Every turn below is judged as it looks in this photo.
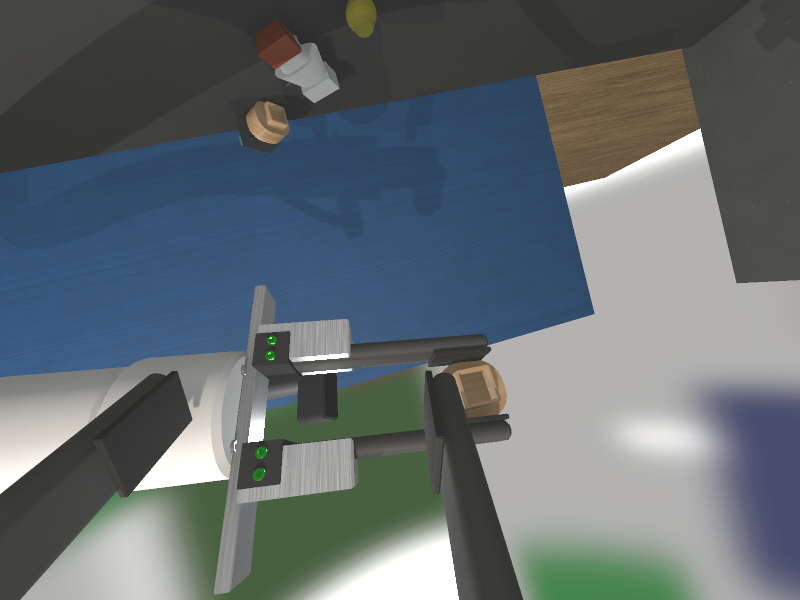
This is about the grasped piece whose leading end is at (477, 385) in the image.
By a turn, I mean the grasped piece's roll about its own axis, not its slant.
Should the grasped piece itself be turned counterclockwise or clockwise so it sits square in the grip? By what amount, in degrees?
clockwise, 6 degrees

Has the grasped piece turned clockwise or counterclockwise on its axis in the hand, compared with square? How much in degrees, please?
counterclockwise, 6 degrees
